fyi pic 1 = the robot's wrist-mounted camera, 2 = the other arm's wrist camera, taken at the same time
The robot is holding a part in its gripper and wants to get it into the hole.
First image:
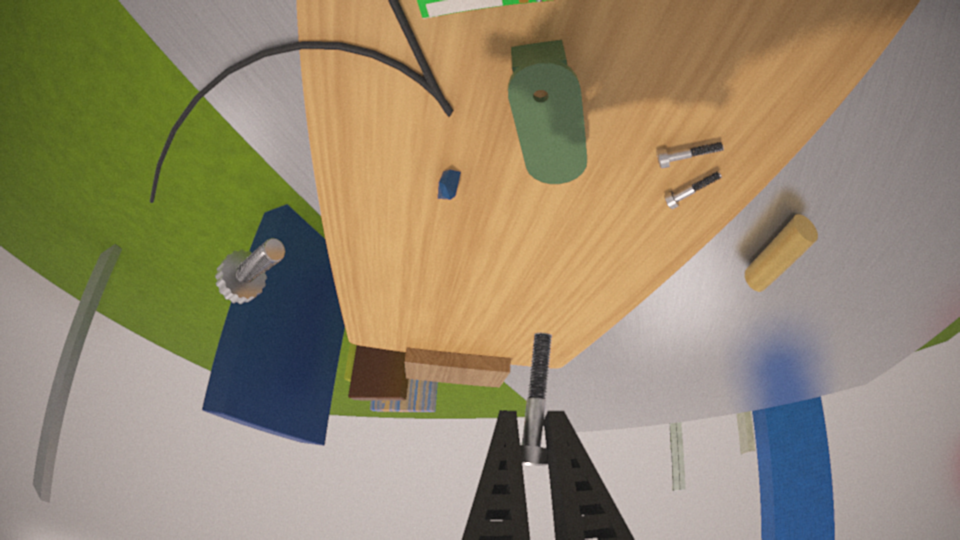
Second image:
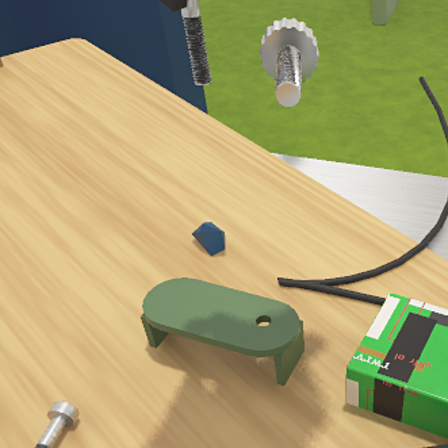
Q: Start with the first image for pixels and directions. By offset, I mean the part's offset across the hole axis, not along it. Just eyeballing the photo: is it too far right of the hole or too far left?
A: It's too far left.
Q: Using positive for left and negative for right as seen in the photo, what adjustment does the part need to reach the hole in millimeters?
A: -3.3 mm
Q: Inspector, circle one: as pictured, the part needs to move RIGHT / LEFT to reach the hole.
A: Right
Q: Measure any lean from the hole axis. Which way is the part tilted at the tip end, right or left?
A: Right
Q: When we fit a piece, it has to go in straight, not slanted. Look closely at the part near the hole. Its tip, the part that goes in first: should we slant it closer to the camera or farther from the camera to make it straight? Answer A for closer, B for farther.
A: B
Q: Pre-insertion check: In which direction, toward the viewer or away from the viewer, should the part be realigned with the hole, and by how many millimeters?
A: Toward the viewer, 12.2 mm
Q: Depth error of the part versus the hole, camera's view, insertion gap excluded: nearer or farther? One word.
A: farther
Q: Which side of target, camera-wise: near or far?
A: Far.
